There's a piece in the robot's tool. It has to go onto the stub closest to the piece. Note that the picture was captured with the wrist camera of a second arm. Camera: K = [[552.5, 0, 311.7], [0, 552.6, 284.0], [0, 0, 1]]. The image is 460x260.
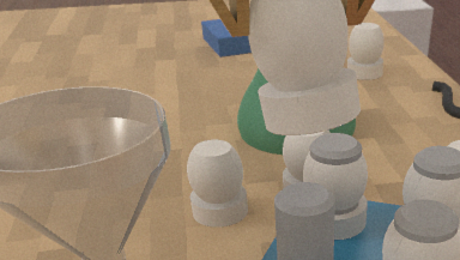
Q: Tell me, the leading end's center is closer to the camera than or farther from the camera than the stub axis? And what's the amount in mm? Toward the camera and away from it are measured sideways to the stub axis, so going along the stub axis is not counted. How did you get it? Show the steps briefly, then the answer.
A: Leading end at (312, 118), stub at (304, 194)
Gap along the axis ≈ 29.7 mm
Pushed straight on, it lands at (313, 210)
Its miss has a component of 15.9 px closer to the camera
Scale that way ≈ 1.66 px/mm
Offset = 15.9 / 1.66 = 9.6 mm
So: Closer, 9.6 mm

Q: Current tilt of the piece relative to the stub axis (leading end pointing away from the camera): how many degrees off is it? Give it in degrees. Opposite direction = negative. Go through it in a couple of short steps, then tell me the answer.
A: If it were straight, the piece would be seen about 67° from end-on
It's seen about 73° from end-on
Its top leans 73 - 67 = 6° farther from the camera, so its leading end points closer to the camera
So: -6

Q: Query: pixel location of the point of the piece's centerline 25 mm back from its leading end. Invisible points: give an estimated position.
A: (295, 20)

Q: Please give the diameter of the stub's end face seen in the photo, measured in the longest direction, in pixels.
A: 49 px

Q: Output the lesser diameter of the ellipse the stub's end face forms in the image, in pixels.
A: 25 px

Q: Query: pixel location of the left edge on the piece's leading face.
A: (266, 126)

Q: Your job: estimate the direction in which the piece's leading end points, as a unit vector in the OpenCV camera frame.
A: [0.17, 0.82, 0.55]

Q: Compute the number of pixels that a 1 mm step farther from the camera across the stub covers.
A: 1.6

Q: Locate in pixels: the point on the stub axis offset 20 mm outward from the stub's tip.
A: (303, 136)

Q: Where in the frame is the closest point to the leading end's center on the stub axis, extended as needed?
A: (303, 104)
